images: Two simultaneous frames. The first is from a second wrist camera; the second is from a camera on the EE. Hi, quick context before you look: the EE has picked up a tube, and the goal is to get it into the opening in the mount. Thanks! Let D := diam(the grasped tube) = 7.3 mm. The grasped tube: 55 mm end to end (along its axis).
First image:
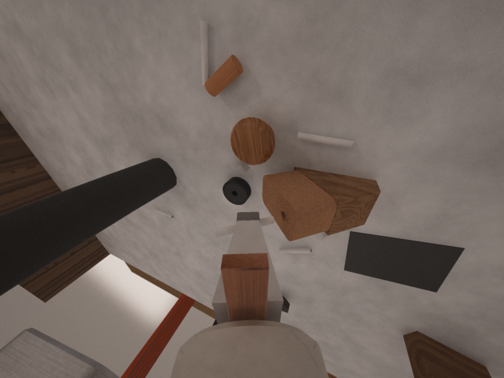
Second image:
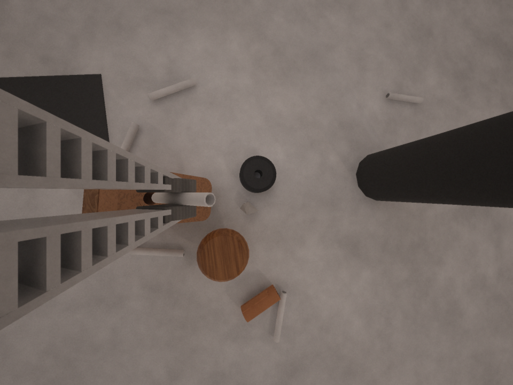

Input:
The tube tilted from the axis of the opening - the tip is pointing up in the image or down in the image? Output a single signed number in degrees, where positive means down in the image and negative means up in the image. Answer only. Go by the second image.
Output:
0

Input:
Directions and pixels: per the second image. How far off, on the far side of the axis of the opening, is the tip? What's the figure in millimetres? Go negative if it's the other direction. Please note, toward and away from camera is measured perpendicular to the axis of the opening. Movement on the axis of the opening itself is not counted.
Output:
-0.9
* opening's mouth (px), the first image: [283, 216]
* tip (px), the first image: [273, 219]
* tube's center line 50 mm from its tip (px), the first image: [221, 232]
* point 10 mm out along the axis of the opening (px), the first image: [273, 218]
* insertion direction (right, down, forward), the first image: [0.95, -0.17, 0.27]
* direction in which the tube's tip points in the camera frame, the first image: [0.95, -0.17, 0.27]
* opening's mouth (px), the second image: [151, 198]
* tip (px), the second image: [157, 197]
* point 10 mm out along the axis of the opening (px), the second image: [157, 198]
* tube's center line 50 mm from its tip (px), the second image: [203, 199]
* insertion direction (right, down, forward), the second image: [-0.82, 0.01, 0.57]
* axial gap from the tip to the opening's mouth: 11.3 mm
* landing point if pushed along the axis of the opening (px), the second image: [149, 197]
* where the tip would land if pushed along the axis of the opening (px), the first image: [283, 217]

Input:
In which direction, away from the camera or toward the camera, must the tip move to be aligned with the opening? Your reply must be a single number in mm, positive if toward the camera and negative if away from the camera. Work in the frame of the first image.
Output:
-0.2
